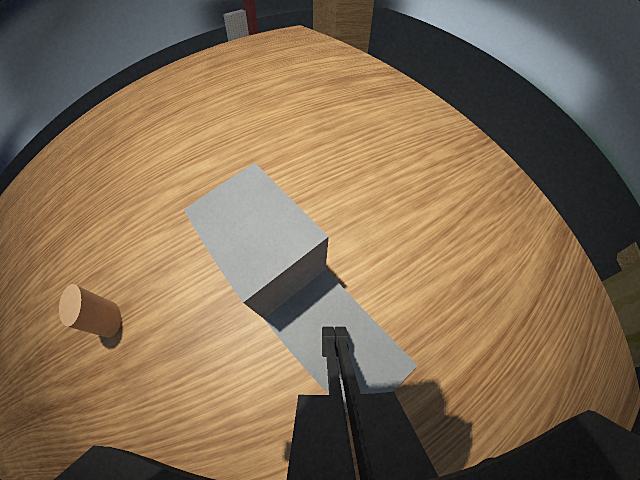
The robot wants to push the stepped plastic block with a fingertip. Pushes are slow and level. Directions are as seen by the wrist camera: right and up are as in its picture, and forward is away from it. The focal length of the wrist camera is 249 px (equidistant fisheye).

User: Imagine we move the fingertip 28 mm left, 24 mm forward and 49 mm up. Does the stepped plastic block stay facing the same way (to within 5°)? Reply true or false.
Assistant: false
